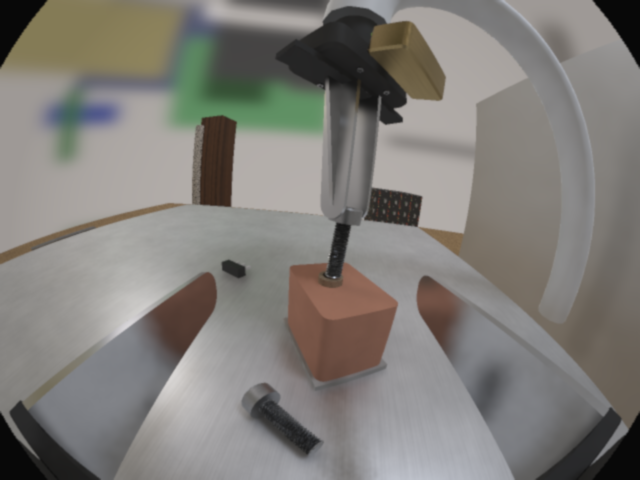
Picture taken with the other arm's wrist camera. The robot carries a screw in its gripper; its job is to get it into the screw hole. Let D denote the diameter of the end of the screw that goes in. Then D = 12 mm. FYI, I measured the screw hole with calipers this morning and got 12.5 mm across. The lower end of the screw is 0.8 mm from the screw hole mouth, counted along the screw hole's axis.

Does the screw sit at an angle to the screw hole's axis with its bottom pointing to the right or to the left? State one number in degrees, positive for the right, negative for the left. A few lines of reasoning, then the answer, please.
Bottom at (332, 275)
50 mm back along its center line: (346, 207)
If it were straight, that would be at (340, 206)
The difference has a component of 6.3 px to the right
At about 1.49 px/mm, that's 6.3 / 1.49 = 4.2 mm
Its top leans asin(4.2 / 50) = 5° that way, so its bottom points to the left
Final answer: -5
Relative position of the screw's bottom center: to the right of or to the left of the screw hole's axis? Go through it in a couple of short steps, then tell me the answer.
Bottom at (332, 275), screw hole at (330, 275)
Gap along the axis ≈ 0.8 mm
Pushed straight in, it lands at (332, 276)
Its miss has a component of 2.0 px to the right
Scale that way ≈ 1.37 px/mm
Offset = 2.0 / 1.37 = 1.5 mm
Final answer: right
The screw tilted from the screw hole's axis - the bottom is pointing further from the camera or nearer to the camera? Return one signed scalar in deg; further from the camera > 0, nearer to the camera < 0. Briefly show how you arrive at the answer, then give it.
If it were straight, the screw would be seen about 66° from end-on
It's seen about 70° from end-on
Its top leans 70 - 66 = 4° further from the camera, so its bottom points nearer to the camera
Final answer: -4
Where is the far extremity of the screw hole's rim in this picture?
(331, 272)
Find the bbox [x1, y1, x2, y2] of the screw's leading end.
[325, 272, 340, 279]
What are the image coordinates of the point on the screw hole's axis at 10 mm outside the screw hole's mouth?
(332, 262)
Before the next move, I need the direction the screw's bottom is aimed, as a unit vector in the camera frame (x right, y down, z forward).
[-0.18, 0.96, 0.21]
